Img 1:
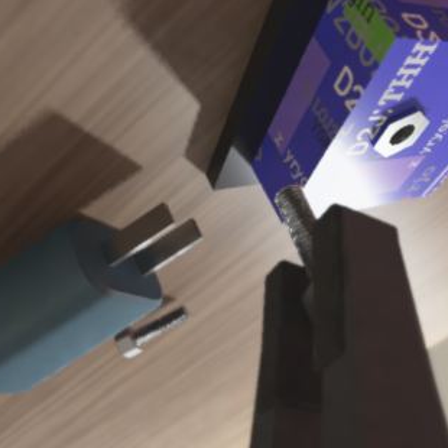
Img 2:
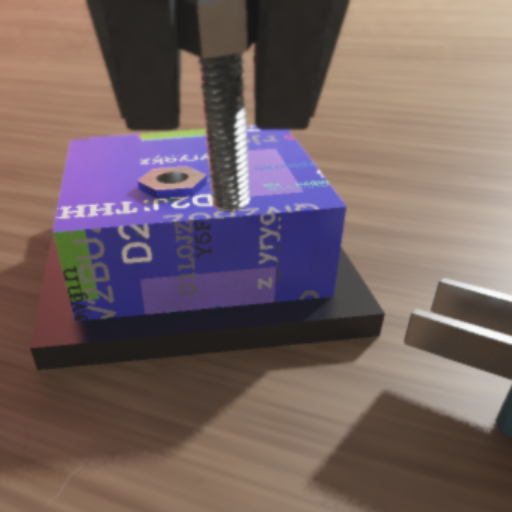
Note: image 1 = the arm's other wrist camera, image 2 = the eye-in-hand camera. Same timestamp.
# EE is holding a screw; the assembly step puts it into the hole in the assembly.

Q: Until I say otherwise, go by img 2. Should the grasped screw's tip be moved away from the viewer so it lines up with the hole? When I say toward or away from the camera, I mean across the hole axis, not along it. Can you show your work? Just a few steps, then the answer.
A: Img 2: tip at [230, 202], hole at [172, 177]
Img 1: tip at [289, 194], hole at [402, 135]
Let g be the gap along the axis, d the offset away from img 2's camera, and s the offset to the right in img 2
s ≈ 10.1 mm
In img 2 it looks -4.0 mm out along the axis: 0.95 g + 0.32 d - 0.01 s = -4.0
In img 1 it looks -23.3 mm across the axis (right is positive): 0.52 d - 0.86 s = -23.3
Solving: g = 5.4 mm, d = -28.1 mm
Final answer: yes
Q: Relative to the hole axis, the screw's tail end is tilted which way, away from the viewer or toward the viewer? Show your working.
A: If it were straight, the screw would be seen about 69° from end-on
It's seen about 60° from end-on
Its tail end leans 69 - 60 = 9° toward the viewer, so its tip points away from the viewer
Final answer: toward
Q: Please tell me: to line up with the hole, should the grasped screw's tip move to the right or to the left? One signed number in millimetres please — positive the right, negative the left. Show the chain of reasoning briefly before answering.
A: Tip at [230, 202], hole at [172, 177]
Gap along the axis ≈ 5.5 mm
Pushed straight in, it lands at [230, 237]
Its miss has a component of 55.1 px to the right
Scale that way ≈ 5.48 px/mm
Offset = 55.1 / 5.48 = 10.1 mm
Final answer: -10.1
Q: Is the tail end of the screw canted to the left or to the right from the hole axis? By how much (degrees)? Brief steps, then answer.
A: Tip at [230, 202]
20 mm back along its center line: [220, 51]
If it were straight, that would be at [229, 43]
The difference has a component of 10.7 px to the left
At about 7.82 px/mm, that's 10.7 / 7.82 = 1.4 mm
Its tail end leans asin(1.4 / 20) = 4° that way, so its tip points to the right
Final answer: 4° left
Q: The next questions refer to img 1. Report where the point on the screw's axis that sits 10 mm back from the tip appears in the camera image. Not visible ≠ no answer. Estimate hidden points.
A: [307, 235]
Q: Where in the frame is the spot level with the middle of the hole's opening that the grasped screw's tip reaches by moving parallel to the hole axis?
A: [276, 172]
